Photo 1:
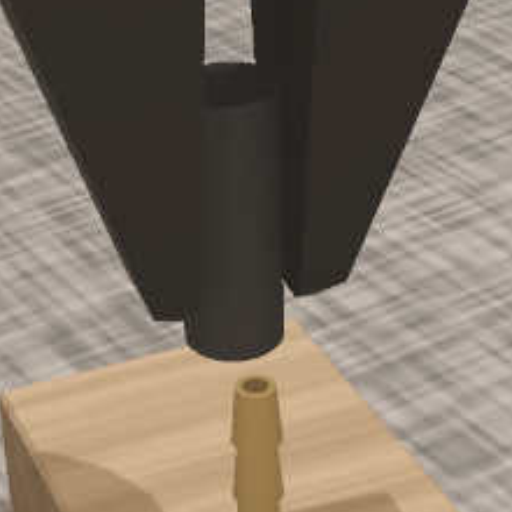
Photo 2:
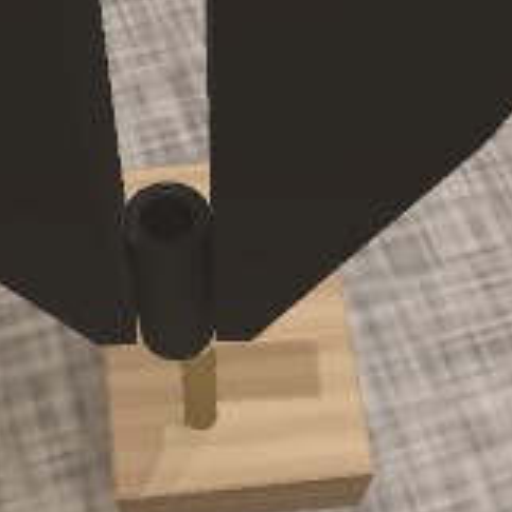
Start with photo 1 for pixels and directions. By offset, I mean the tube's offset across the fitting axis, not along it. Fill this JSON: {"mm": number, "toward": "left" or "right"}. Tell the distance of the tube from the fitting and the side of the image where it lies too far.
{"mm": 2, "toward": "left"}

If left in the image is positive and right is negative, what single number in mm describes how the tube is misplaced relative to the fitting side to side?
+2 mm

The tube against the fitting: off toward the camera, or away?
toward the camera
